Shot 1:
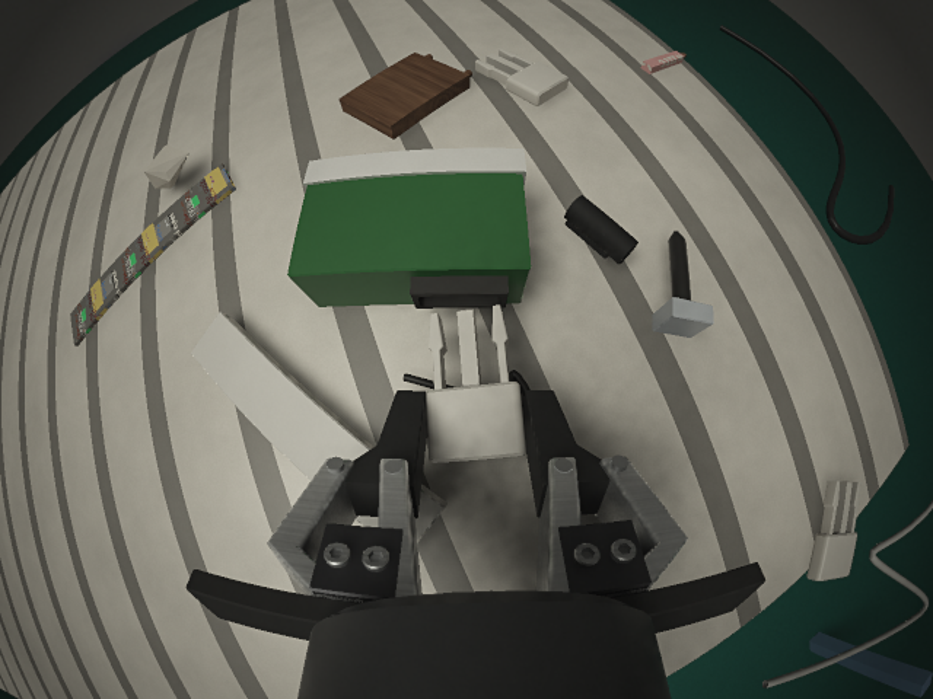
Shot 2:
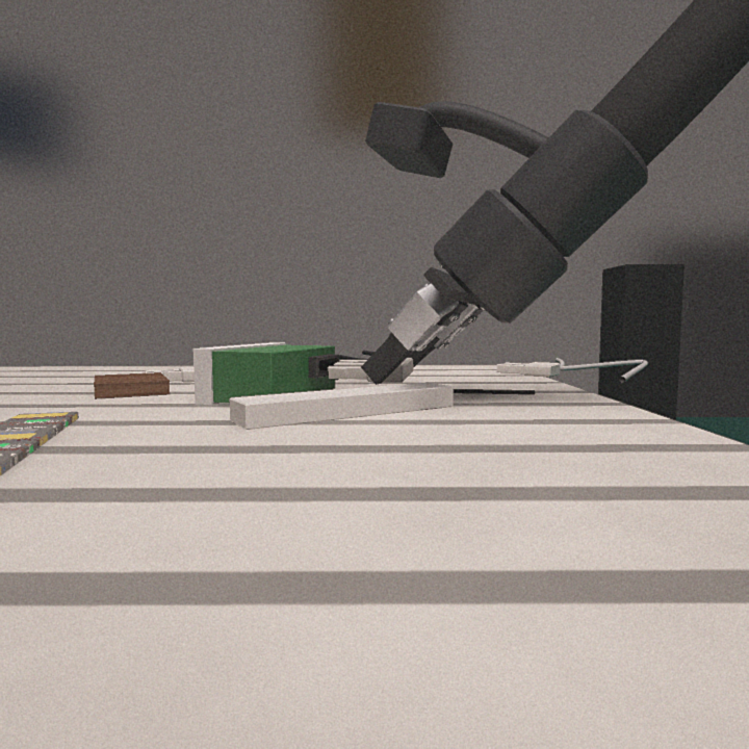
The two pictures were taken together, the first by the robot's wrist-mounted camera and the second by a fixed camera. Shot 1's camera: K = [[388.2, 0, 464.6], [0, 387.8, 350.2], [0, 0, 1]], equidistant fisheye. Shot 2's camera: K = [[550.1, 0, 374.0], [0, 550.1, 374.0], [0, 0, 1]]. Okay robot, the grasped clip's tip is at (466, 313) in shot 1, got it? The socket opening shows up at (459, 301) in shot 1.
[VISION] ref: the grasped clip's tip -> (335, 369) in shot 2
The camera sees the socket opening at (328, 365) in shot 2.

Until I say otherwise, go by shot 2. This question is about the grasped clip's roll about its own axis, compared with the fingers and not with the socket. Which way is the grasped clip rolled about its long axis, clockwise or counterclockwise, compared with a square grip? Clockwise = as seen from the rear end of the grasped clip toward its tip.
counterclockwise

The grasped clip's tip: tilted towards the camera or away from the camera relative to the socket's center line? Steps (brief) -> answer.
Tip at (335, 369)
30 mm back along its center line: (378, 369)
If it were straight, that would be at (377, 370)
The difference has a component of 1.3 px away from the camera
At about 0.56 px/mm, that's 1.3 / 0.56 = 2.3 mm
Its rear end leans asin(2.3 / 30) = 4° that way, so its tip points towards the camera
Answer: towards

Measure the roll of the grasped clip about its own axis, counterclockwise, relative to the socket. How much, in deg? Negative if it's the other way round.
7

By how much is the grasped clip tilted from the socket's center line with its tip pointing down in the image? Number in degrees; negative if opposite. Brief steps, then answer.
Tip at (335, 369)
30 mm back along its center line: (378, 369)
If it were straight, that would be at (377, 370)
The difference has a component of 1.1 px up in the image
At about 1.55 px/mm, that's 1.1 / 1.55 = 0.7 mm
Its rear end leans asin(0.7 / 30) = 1° that way, so its tip points down in the image
Answer: 1

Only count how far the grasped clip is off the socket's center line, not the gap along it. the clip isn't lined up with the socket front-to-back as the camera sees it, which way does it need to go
forward, toward the camera

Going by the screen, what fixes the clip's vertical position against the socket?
Bring it higher

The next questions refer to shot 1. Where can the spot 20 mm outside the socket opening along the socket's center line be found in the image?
(459, 357)

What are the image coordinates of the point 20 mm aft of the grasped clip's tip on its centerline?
(471, 369)

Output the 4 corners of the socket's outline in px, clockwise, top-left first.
(417, 296), (501, 296), (499, 305), (420, 306)

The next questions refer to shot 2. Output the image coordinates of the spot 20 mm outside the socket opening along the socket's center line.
(356, 366)

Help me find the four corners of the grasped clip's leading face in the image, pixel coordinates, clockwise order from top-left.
(328, 367), (341, 359), (341, 370), (329, 378)

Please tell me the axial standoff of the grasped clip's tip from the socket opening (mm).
3.6

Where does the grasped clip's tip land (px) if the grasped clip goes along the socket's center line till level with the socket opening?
(330, 368)

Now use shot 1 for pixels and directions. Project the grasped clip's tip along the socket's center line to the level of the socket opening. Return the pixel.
(466, 303)

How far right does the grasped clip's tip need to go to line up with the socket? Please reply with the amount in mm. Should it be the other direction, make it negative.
-2.3

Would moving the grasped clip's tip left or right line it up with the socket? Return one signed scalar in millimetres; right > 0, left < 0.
-2.3
